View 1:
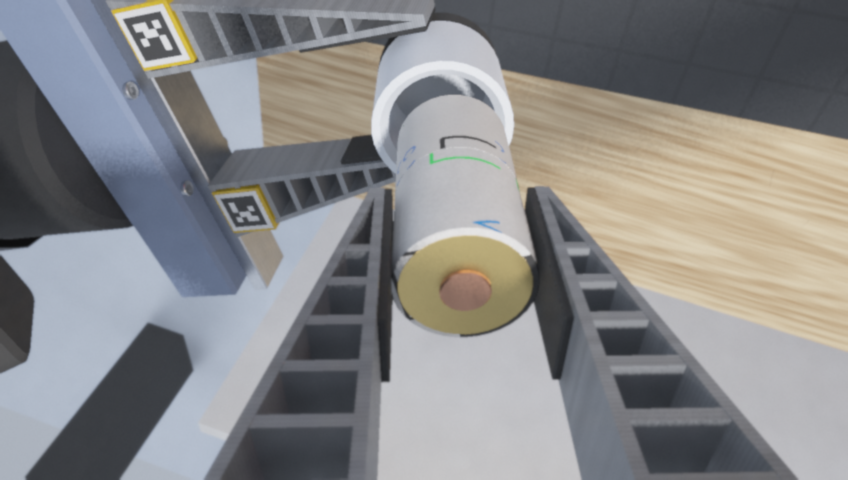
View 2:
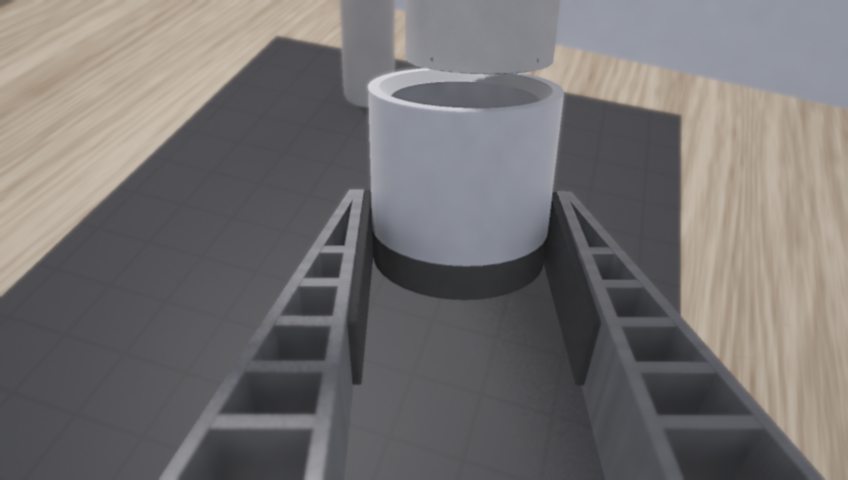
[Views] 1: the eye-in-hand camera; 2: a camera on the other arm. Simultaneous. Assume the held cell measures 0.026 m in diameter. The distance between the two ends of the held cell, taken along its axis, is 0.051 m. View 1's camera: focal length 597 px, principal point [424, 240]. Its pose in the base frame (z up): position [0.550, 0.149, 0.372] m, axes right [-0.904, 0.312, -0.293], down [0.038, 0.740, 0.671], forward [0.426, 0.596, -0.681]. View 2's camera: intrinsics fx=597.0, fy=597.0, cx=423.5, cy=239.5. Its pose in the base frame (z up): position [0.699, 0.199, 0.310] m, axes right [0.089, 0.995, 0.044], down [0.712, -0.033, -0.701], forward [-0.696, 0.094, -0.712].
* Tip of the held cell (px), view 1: [451, 144]
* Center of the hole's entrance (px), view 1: [442, 129]
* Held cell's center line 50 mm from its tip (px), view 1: [465, 288]
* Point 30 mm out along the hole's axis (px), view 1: [447, 200]
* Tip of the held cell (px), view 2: [478, 60]
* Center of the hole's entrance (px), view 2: [465, 86]
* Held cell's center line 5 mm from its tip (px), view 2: [480, 30]
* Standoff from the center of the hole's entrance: 4.2 mm
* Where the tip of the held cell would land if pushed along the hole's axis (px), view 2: [477, 84]
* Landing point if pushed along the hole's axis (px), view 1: [451, 136]
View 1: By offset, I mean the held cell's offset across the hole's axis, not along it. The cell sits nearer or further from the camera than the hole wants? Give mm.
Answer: Further, 2.0 mm.
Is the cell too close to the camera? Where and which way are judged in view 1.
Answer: No.
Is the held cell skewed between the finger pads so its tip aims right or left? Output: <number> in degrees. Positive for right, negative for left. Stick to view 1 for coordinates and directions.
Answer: 0.6
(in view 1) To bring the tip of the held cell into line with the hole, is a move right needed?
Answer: No
